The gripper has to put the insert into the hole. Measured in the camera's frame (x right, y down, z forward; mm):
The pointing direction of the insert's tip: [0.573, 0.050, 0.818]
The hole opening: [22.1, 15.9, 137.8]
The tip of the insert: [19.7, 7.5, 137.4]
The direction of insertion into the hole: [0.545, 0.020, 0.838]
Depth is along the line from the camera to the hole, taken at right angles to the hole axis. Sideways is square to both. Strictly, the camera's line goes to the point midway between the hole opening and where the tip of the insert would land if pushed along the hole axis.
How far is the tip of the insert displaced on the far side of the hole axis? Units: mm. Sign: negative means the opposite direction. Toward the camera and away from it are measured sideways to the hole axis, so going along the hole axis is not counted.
1

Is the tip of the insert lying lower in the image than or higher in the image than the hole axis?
higher

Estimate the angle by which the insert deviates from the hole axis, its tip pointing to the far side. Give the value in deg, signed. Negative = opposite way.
-2

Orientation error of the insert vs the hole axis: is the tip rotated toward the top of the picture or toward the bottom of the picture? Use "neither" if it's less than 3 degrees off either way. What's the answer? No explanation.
neither
